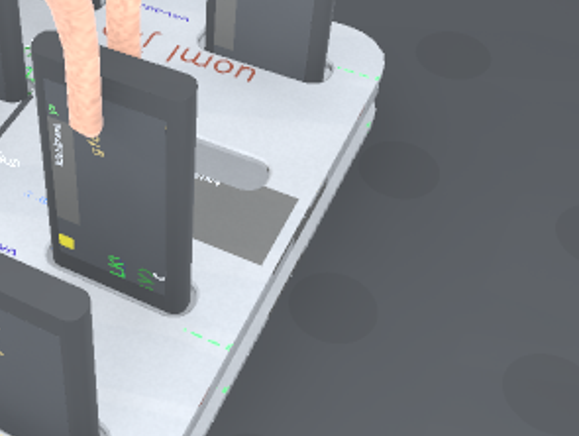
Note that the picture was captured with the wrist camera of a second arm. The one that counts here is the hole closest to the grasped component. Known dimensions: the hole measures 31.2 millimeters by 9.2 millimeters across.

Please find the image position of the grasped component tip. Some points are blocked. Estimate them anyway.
(120, 277)
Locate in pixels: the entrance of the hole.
(119, 272)
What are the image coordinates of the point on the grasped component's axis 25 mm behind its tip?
(116, 191)
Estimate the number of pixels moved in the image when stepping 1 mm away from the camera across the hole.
4.2
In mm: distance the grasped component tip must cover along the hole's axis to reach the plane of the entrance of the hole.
3 mm
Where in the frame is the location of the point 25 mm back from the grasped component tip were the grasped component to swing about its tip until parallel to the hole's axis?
(117, 191)
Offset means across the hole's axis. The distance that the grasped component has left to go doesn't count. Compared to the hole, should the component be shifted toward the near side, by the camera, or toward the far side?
Toward the far side, 3 mm.
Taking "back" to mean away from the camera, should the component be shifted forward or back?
back
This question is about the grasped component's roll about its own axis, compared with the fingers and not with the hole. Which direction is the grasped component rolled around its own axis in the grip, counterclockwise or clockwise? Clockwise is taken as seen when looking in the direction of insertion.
Counterclockwise
